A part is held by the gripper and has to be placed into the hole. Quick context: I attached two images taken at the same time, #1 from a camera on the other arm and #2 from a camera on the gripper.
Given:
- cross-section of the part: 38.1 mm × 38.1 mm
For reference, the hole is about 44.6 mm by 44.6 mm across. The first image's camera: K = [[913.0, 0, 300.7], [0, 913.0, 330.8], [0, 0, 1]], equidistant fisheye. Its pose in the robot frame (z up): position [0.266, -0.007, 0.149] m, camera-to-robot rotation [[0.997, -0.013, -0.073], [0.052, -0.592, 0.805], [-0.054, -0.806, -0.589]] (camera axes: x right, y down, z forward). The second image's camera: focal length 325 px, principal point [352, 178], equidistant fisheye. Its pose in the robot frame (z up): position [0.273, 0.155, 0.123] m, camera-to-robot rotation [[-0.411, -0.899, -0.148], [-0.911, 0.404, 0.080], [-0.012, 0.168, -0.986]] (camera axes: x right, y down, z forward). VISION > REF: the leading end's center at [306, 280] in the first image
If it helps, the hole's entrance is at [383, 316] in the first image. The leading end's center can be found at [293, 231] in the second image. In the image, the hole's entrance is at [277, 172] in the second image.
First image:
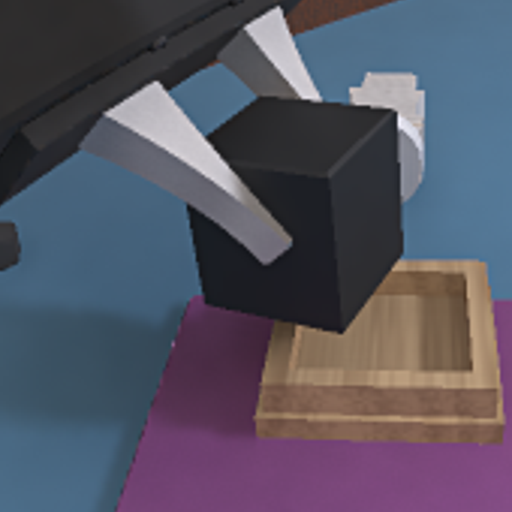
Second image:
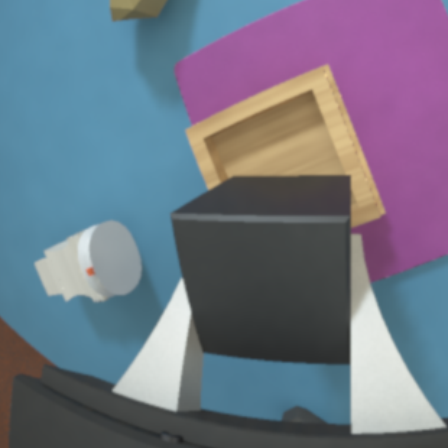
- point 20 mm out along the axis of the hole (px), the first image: [383, 251]
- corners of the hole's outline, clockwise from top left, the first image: [307, 269], [465, 272], [472, 372], [288, 368]
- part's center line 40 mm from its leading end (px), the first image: [291, 137]
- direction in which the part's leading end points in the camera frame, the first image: [0.09, 0.81, 0.58]
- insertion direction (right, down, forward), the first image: [0.05, 0.81, 0.59]
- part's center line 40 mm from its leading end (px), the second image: [263, 296]
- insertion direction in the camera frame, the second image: [0.01, -0.17, 0.99]
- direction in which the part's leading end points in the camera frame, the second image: [0.00, -0.21, 0.98]
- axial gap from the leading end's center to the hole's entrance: 0.011 m
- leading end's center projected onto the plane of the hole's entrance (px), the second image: [299, 221]
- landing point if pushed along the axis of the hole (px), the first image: [308, 316]
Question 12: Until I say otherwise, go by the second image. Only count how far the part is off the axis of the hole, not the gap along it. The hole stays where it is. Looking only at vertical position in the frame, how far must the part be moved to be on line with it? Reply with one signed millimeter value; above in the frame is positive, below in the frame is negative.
+18 mm
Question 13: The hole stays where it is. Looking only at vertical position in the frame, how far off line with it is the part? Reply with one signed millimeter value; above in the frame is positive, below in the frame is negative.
-18 mm
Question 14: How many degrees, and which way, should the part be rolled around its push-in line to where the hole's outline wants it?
21° counterclockwise.
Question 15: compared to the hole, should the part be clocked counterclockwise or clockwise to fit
counterclockwise
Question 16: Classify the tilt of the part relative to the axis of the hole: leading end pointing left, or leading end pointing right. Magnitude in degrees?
left, 1 deg
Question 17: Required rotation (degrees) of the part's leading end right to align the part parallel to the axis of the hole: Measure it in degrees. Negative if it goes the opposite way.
1
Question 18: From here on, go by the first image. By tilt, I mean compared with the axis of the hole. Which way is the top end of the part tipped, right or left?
It's tipped left.
